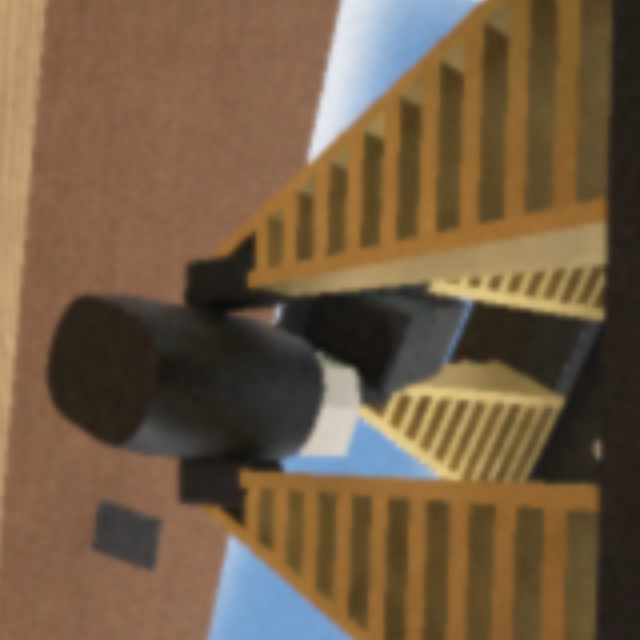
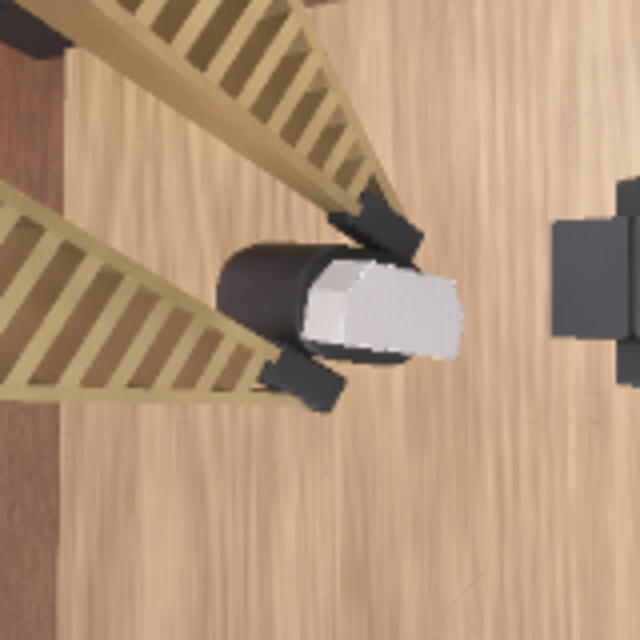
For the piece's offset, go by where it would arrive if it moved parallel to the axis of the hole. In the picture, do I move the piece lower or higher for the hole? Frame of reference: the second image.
Move it higher in the picture.
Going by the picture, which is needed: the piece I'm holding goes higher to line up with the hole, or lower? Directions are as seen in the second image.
higher
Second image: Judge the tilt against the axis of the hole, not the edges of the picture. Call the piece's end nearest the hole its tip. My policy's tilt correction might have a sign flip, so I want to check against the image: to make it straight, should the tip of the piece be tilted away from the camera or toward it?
The tip should be tilted away from the camera.
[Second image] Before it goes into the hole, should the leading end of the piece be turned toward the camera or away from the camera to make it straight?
away
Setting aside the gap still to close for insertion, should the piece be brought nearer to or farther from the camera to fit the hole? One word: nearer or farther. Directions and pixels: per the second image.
farther
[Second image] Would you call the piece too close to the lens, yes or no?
Yes
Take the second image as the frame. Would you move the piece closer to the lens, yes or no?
No
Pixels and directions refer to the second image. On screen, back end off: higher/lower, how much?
Higher, 4°
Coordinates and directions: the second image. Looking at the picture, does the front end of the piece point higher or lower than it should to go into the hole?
lower
